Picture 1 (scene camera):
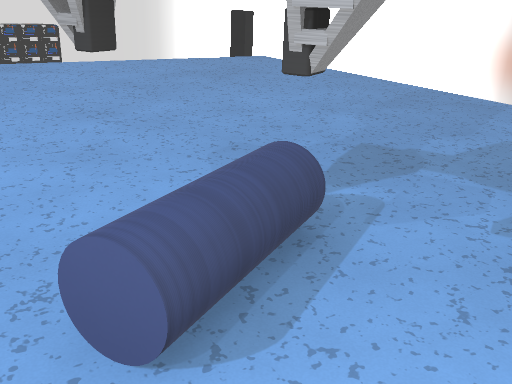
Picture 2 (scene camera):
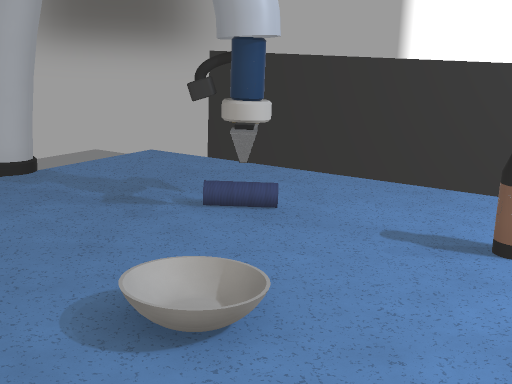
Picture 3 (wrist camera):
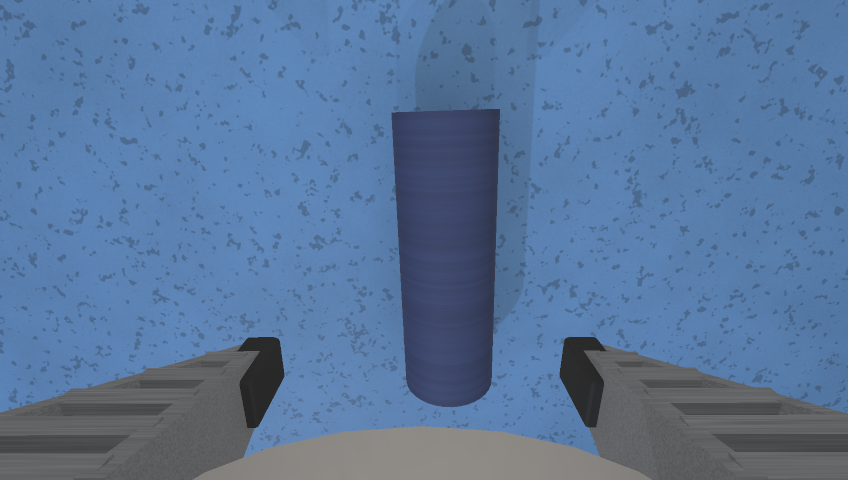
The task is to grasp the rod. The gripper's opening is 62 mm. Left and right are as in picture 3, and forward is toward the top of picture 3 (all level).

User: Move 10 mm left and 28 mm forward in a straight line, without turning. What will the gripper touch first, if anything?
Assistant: Nothing
